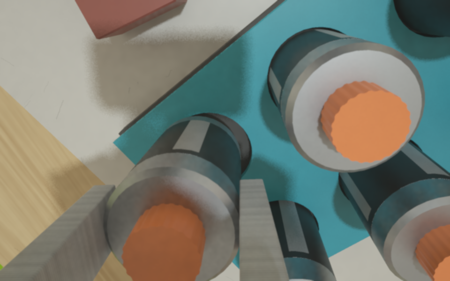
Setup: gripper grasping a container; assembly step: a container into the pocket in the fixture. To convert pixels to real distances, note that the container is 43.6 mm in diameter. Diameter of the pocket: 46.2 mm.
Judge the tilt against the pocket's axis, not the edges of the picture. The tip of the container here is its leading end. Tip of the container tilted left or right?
Right
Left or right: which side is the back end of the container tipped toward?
Left
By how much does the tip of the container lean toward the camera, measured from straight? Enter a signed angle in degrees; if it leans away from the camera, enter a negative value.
-5°
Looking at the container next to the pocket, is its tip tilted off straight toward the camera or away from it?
Its tip is tilted off away from the camera.
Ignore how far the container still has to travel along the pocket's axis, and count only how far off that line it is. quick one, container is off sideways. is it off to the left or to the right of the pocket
to the left
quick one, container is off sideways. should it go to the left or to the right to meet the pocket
to the right
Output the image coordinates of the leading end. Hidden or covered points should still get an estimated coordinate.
(199, 156)
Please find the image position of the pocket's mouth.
(209, 153)
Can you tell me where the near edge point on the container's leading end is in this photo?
(207, 120)
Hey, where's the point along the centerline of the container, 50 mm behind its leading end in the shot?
(182, 202)
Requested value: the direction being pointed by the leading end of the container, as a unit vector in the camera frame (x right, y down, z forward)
[0.05, -0.30, 0.95]
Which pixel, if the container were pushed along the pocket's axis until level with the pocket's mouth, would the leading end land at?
(200, 150)
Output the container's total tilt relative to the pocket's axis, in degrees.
6°
